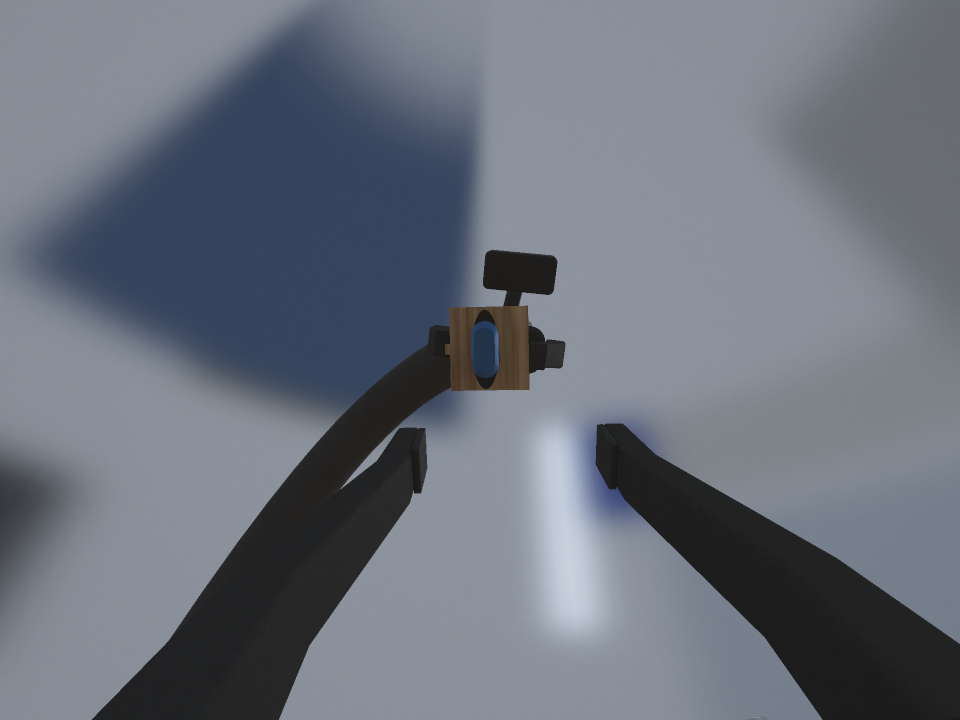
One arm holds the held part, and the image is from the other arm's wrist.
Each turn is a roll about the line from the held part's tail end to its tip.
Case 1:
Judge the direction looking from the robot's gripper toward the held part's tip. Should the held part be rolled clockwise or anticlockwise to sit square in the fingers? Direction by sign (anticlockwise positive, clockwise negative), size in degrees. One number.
+9
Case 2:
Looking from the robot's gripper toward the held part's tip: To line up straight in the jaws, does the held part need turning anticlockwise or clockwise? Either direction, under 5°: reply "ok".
Anticlockwise
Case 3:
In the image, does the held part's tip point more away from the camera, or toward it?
Toward
